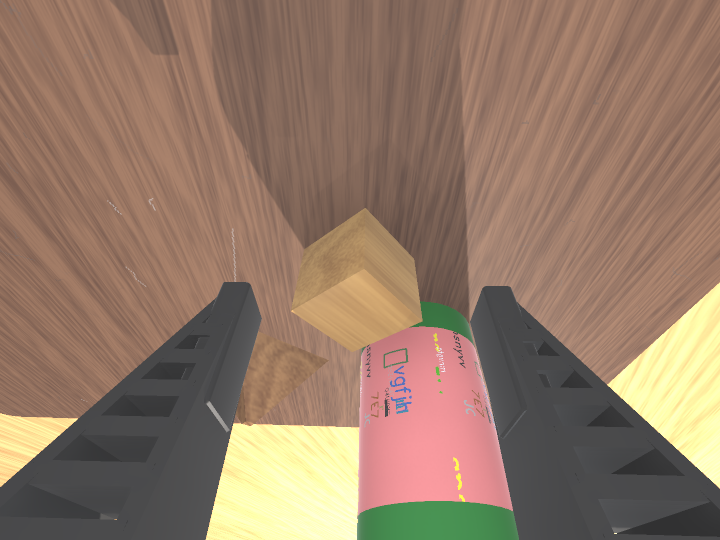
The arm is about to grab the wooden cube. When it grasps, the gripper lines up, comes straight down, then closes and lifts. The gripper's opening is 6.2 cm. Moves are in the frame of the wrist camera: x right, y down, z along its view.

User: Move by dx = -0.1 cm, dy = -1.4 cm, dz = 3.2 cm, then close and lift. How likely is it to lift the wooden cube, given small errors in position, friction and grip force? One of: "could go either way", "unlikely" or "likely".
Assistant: likely

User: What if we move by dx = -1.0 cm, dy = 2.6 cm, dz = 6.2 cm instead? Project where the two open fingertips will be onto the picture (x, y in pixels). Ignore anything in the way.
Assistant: (276, 344) and (409, 346)

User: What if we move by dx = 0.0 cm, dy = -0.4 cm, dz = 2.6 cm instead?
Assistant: (278, 284) and (450, 286)

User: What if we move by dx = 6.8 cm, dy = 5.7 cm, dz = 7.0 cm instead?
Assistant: (437, 403) and (564, 406)

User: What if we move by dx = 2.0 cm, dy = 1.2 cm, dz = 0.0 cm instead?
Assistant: (325, 342) and (544, 346)

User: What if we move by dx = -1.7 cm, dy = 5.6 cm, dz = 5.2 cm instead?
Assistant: (255, 417) and (396, 420)

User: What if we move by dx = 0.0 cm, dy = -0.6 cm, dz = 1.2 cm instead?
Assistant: (268, 280) and (462, 283)

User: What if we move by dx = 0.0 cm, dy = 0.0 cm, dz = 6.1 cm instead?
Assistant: (296, 289) and (430, 291)

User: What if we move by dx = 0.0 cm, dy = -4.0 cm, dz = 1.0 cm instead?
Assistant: (267, 172) and (464, 174)
